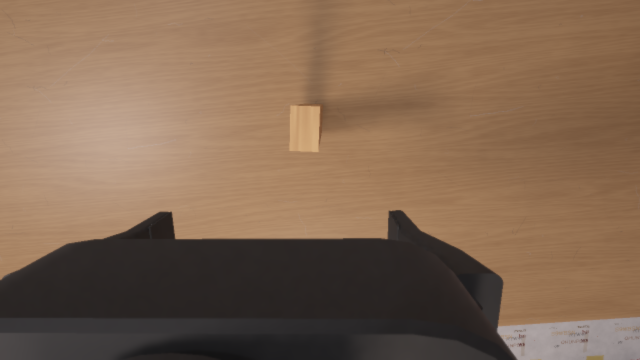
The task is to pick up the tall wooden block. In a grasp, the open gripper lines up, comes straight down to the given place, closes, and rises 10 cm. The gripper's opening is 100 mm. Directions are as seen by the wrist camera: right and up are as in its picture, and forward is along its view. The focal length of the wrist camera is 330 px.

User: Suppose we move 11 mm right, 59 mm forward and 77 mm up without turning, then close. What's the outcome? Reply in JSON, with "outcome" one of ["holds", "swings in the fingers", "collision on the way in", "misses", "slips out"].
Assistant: {"outcome": "holds"}

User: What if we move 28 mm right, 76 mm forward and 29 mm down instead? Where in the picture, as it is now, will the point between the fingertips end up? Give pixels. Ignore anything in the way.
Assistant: (333, 258)

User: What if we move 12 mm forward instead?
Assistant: (283, 230)

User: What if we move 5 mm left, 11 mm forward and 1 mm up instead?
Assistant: (272, 229)

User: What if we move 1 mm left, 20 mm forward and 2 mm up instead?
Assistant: (282, 224)
